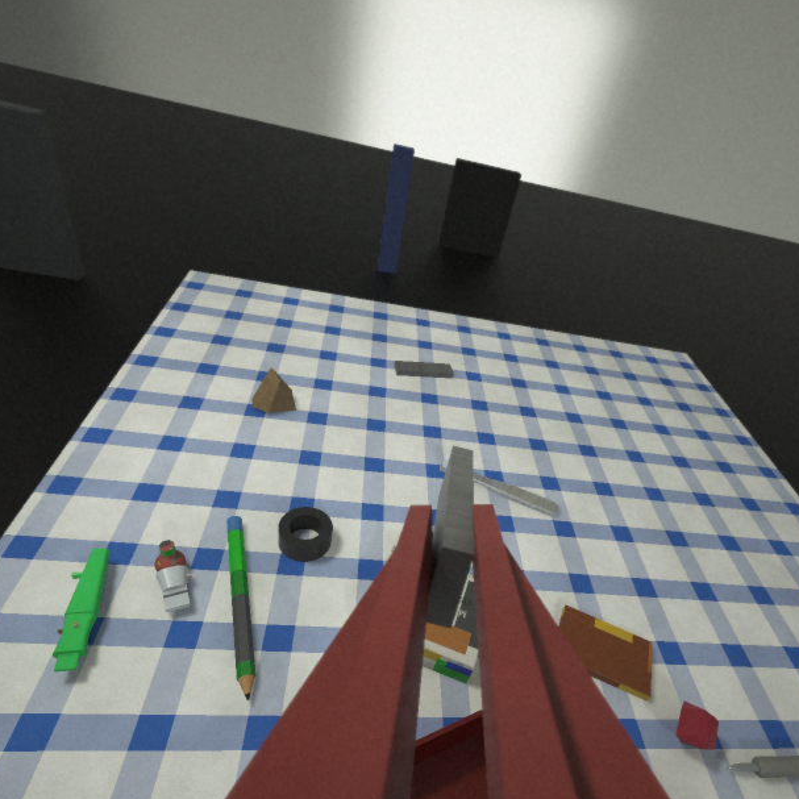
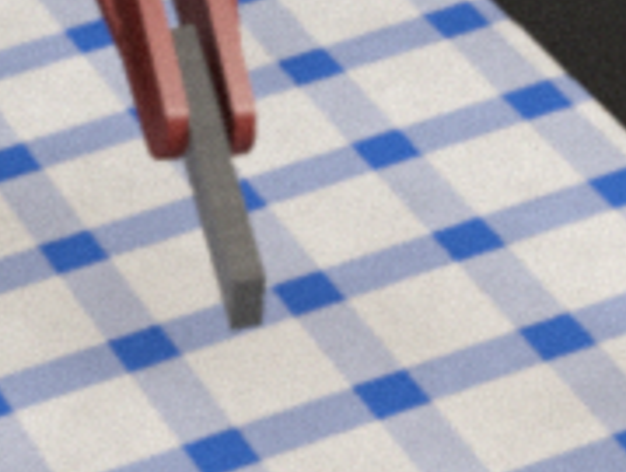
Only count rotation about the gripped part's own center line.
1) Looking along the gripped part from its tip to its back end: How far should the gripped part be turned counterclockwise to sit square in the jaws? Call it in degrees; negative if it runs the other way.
-15.1
